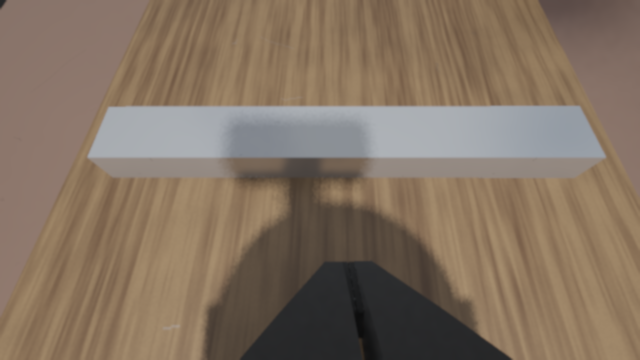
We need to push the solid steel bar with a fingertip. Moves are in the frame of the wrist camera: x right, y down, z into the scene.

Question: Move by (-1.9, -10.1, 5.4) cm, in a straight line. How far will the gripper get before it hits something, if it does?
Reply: About 4.3 cm

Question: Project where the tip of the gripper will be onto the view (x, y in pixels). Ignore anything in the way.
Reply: (303, 59)

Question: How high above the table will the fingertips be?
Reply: 0.8 cm

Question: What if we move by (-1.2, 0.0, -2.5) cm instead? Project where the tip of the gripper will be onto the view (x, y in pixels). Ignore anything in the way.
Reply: (312, 300)

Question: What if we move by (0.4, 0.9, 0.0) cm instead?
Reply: (359, 296)

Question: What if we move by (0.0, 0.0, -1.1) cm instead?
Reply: (350, 283)
